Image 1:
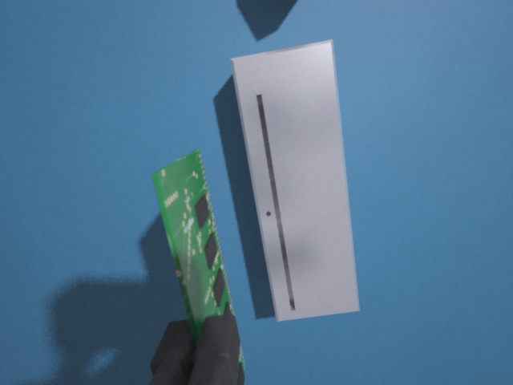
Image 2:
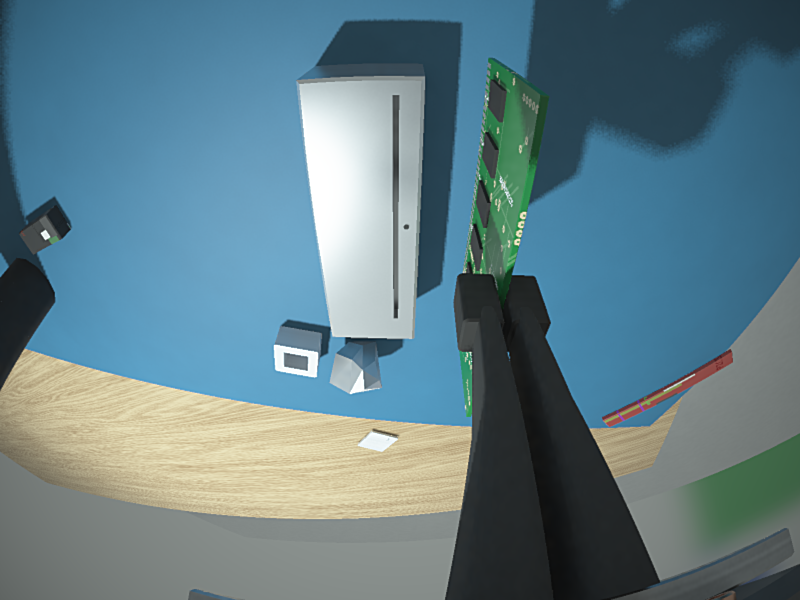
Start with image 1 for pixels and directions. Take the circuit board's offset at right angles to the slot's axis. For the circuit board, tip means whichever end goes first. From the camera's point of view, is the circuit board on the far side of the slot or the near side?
The far side
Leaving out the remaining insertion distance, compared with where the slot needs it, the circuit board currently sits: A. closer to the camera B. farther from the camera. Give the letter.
B
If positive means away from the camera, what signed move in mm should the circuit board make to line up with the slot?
-21.4 mm
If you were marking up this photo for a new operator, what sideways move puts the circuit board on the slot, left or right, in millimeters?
Right, 19.9 mm
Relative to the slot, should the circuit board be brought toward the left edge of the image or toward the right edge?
It should be brought toward the right edge.
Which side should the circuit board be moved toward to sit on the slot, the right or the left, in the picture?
right
